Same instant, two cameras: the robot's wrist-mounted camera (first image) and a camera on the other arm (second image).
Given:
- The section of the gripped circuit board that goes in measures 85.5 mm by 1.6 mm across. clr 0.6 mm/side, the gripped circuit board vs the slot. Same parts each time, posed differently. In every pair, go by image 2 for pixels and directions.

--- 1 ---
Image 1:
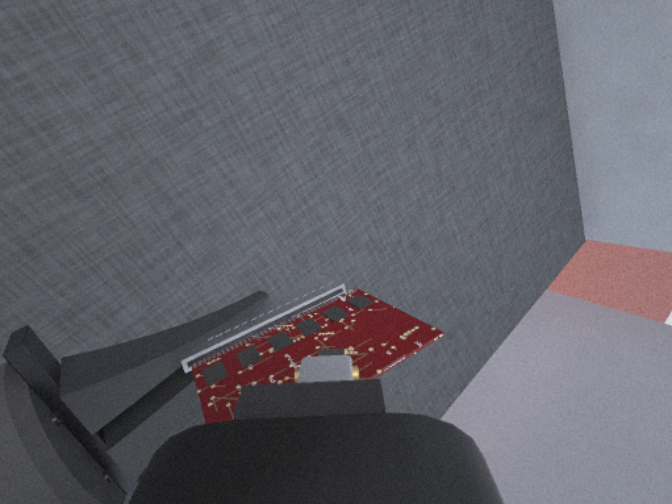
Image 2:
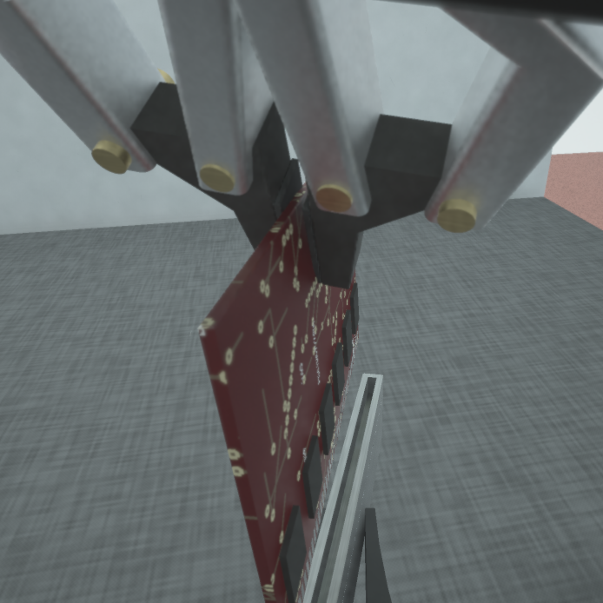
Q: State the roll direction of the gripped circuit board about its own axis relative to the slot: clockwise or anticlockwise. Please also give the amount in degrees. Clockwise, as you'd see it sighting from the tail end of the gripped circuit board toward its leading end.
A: anticlockwise, 2°
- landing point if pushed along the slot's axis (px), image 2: (333, 478)
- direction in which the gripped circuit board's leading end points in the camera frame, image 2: [0.04, 0.87, 0.50]

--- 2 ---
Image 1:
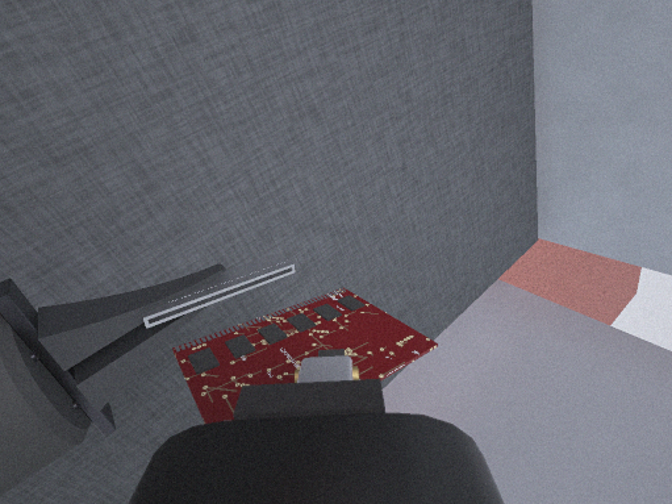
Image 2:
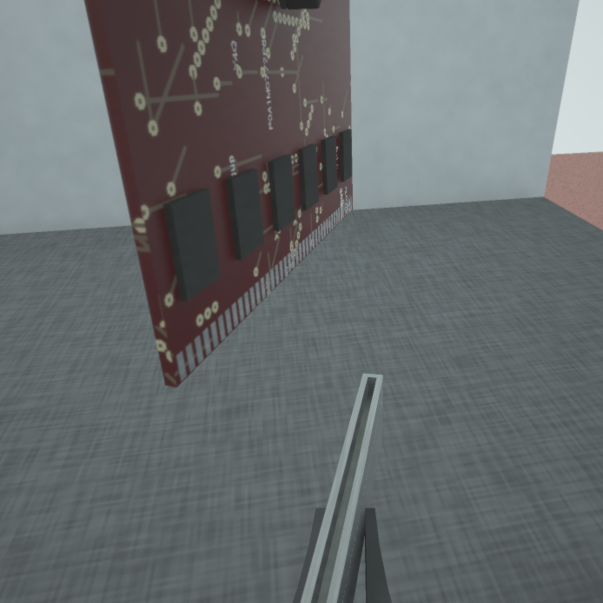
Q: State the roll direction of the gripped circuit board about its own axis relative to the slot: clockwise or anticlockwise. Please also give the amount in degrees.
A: clockwise, 4°
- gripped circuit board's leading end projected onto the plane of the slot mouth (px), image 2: (308, 467)
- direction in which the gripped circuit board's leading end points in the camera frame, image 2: [0.01, 0.91, 0.42]

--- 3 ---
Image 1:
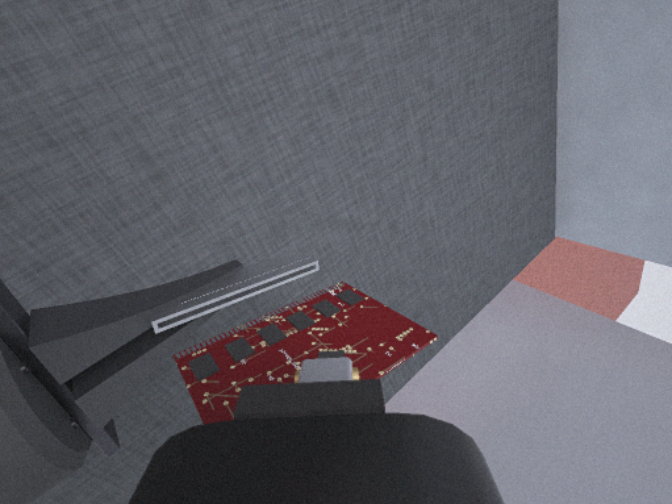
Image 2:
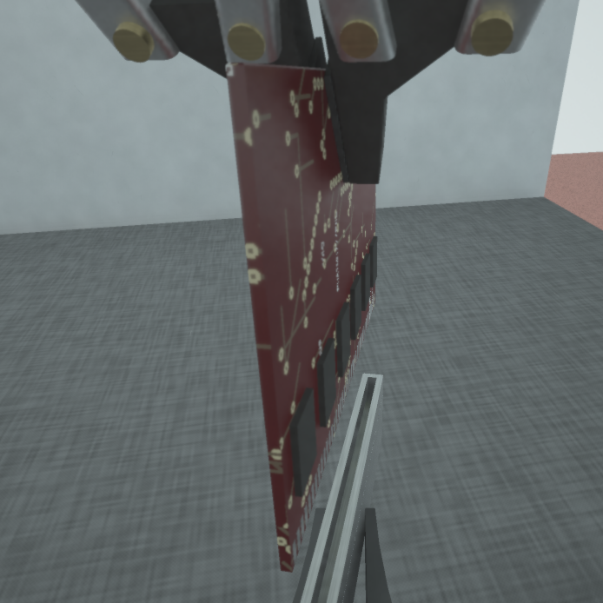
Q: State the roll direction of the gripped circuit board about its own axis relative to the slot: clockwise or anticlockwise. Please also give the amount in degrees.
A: 0°
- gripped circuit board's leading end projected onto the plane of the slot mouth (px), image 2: (347, 480)
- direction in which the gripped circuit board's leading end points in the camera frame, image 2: [0.01, 0.91, 0.41]

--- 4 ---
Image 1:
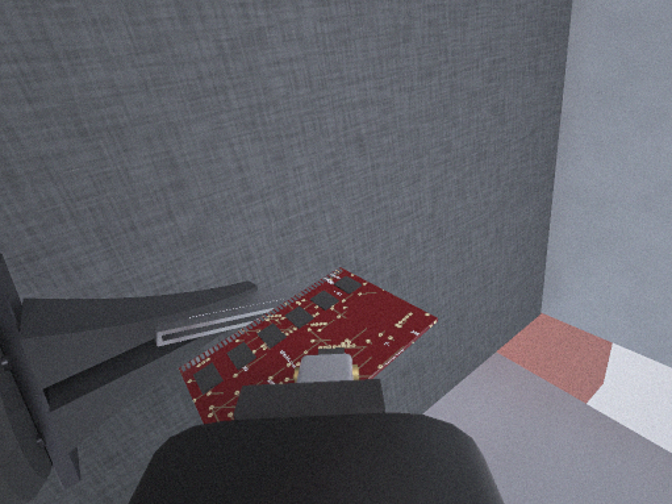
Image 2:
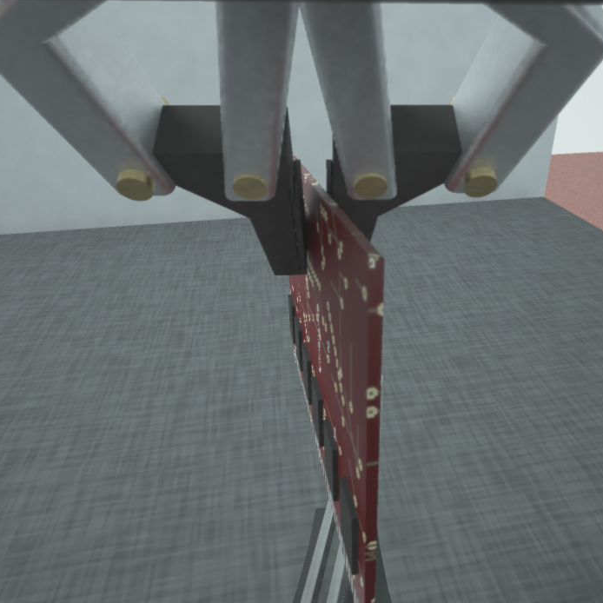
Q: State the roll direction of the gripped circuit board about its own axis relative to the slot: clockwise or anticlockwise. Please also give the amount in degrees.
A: anticlockwise, 23°
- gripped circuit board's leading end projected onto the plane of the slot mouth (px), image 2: (321, 476)
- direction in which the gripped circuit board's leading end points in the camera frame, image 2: [0.00, 0.91, 0.41]

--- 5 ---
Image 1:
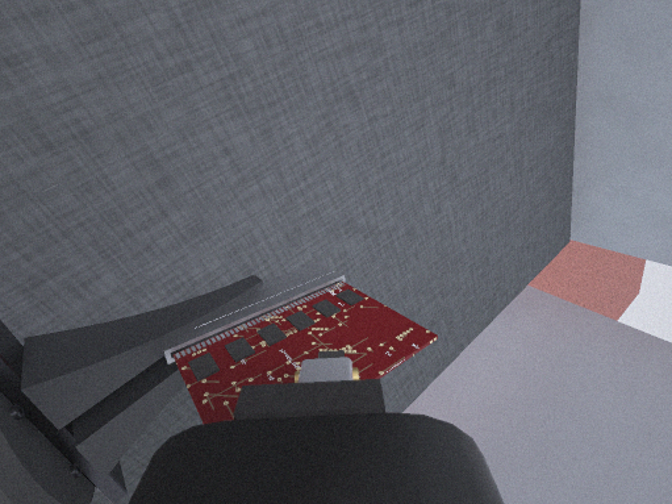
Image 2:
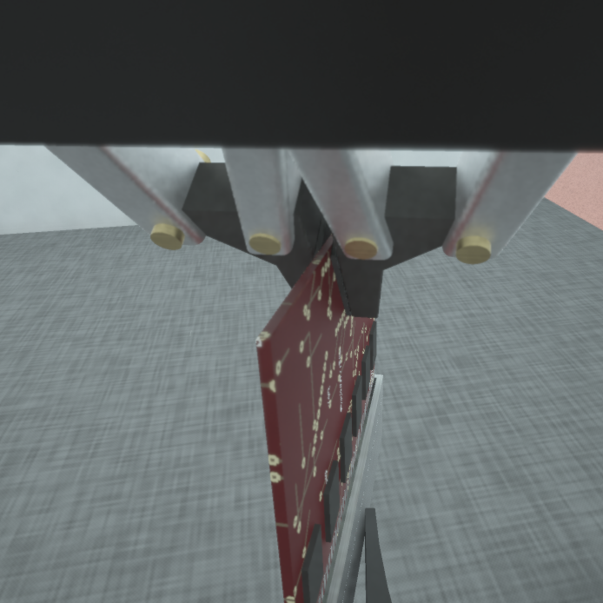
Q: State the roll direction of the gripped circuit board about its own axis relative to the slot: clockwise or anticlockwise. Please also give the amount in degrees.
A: 0°
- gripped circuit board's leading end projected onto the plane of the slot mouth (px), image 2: (347, 480)
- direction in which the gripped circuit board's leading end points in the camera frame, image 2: [0.01, 0.91, 0.41]
